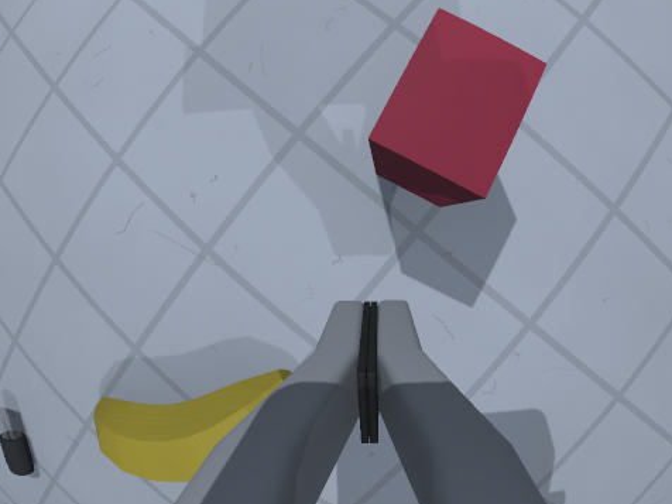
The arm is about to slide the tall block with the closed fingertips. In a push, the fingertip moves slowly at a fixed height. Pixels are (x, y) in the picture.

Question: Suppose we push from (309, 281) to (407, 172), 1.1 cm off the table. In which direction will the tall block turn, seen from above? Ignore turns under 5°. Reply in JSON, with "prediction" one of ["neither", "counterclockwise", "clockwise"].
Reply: {"prediction": "neither"}
